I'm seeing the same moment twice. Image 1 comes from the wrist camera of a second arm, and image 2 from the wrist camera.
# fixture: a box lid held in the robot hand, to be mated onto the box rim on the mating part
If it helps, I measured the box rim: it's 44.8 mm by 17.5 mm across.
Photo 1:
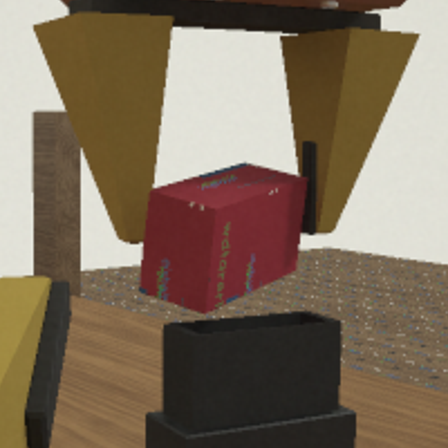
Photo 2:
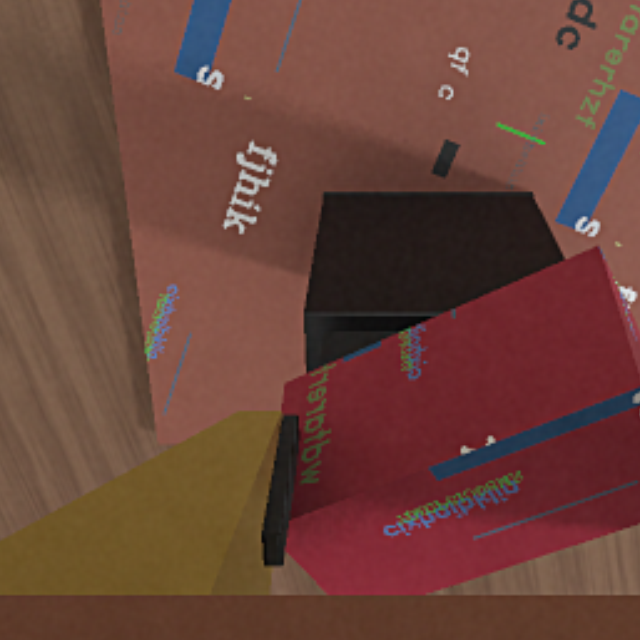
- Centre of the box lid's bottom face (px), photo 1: [221, 281]
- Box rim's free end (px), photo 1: [253, 322]
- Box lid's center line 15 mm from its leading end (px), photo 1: [227, 230]
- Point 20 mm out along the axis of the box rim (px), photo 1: [255, 247]
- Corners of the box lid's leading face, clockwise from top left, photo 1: [138, 292], [235, 252], [296, 271], [205, 315]
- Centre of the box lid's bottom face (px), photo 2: [465, 368]
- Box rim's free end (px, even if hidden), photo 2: [456, 444]
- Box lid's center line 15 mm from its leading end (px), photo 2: [472, 441]
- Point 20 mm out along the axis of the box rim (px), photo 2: [466, 518]
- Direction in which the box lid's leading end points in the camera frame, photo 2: [0.01, -0.65, 0.76]
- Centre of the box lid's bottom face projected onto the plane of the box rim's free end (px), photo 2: [460, 343]
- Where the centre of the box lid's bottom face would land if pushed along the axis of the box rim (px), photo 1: [221, 311]
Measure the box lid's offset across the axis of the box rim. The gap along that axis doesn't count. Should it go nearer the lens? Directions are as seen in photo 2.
No
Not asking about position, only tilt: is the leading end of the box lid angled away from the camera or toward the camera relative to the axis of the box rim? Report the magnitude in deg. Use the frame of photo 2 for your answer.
Toward, 12 deg
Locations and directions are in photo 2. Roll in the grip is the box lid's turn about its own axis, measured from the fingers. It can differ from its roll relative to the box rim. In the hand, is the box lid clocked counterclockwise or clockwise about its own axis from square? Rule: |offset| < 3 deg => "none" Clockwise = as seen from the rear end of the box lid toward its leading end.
Counterclockwise
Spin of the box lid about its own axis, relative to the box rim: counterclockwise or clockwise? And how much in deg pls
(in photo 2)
Counterclockwise, 29 deg
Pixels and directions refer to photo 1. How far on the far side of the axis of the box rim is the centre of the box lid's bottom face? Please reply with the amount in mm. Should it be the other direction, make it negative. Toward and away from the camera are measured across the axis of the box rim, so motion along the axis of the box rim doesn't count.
15.8
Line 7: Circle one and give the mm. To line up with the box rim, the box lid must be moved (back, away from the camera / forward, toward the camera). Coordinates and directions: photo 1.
Forward, toward the camera, 15.8 mm
